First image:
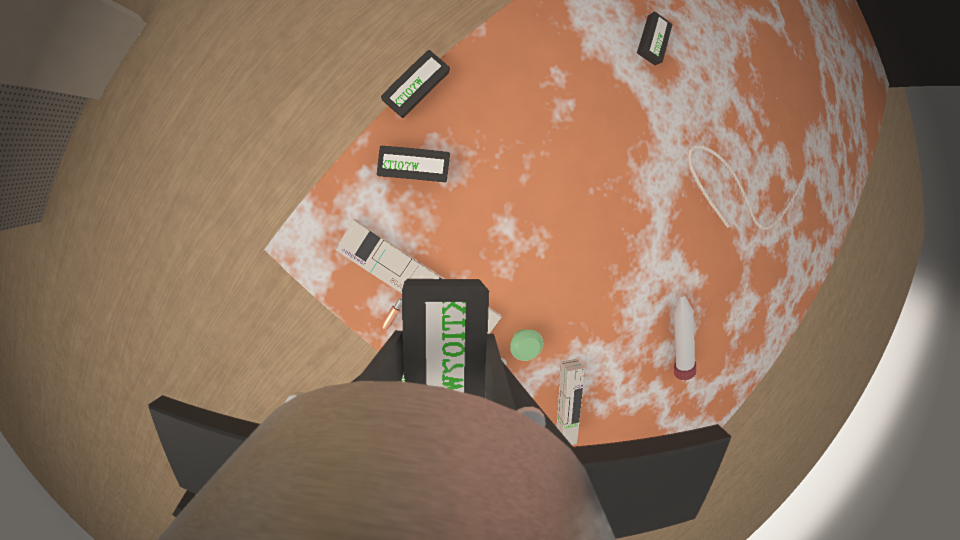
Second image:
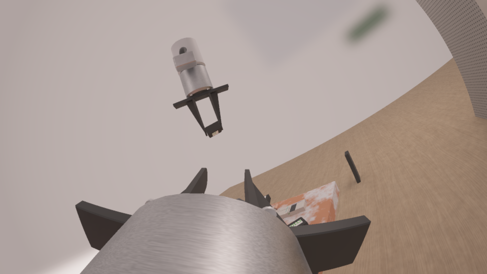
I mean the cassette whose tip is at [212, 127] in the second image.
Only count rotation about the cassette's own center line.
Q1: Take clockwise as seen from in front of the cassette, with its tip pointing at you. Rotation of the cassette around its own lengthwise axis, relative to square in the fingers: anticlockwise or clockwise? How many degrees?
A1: Anticlockwise, 7.6°

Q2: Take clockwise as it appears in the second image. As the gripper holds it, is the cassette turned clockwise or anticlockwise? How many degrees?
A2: Anticlockwise, 7.6°

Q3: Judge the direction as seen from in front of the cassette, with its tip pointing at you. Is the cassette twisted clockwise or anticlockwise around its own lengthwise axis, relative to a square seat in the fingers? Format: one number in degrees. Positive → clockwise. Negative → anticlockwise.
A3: -7.6
